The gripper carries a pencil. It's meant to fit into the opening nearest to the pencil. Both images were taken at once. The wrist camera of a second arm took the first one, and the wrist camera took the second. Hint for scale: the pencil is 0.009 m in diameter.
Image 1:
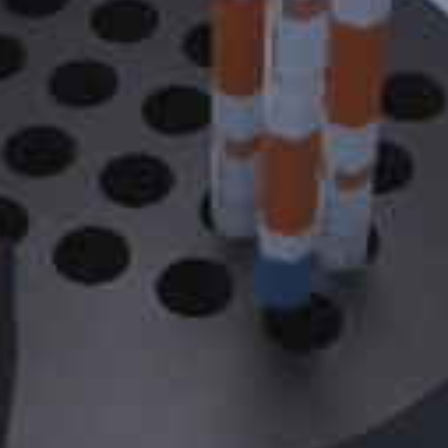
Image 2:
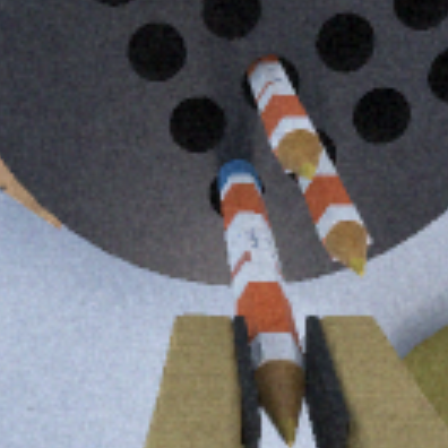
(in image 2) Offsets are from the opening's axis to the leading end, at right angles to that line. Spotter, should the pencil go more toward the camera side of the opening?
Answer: No
